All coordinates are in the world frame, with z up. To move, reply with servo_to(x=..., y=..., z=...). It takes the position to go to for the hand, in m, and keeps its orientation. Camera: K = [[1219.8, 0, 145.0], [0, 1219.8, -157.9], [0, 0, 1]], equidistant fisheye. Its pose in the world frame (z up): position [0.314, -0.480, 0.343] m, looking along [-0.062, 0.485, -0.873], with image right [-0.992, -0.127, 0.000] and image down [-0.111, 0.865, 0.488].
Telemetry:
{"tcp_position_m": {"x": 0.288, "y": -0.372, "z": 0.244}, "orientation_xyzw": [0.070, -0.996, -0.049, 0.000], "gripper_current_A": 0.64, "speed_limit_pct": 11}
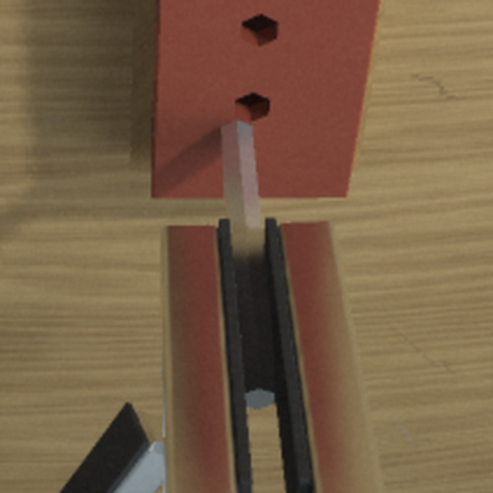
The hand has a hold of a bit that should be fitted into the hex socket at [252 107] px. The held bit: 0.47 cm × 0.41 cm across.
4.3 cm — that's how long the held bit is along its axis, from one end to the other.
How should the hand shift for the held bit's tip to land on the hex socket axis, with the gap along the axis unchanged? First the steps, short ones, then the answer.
Now at {"x": 0.288, "y": -0.372, "z": 0.244}
Move by {"x": -0.001, "y": -0.004, "z": 0.000}
x: 0.288 - 0.001 = 0.287
y: -0.372 - 0.004 = -0.376
z: 0.244 + 0.000 = 0.244
Answer: servo_to(x=0.287, y=-0.376, z=0.244)
